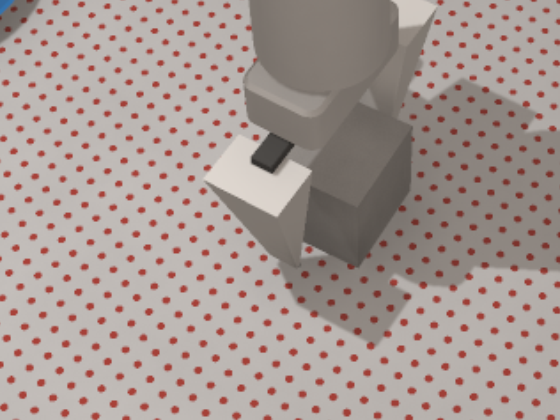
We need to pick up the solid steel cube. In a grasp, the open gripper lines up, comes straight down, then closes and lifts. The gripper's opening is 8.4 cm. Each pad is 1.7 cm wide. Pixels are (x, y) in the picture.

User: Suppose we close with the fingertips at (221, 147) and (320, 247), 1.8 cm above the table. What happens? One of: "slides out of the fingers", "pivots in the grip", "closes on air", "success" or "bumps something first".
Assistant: bumps something first
